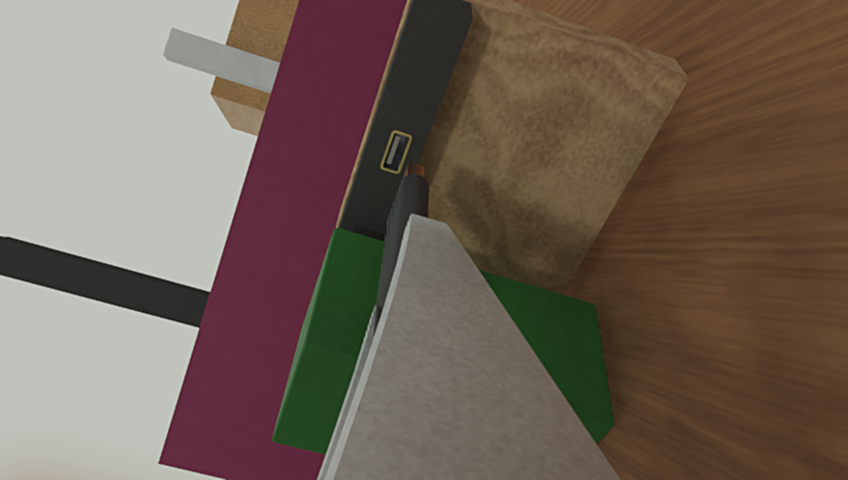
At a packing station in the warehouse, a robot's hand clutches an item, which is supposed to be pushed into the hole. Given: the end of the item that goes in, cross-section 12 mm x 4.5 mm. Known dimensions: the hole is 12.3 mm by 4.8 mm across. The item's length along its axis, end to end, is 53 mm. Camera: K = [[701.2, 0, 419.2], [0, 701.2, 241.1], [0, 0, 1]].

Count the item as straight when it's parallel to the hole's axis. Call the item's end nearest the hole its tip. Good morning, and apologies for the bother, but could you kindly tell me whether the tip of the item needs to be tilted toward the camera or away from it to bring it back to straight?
Toward
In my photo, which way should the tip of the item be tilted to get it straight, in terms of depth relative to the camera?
Toward the camera
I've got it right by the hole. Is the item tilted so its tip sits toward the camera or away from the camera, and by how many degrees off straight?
Tip away from the camera, 2.4°
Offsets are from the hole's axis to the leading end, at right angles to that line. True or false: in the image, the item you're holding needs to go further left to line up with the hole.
True
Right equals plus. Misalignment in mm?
5.0 mm
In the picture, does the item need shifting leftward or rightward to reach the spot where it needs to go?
It needs shifting leftward.
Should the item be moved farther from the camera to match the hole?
Yes
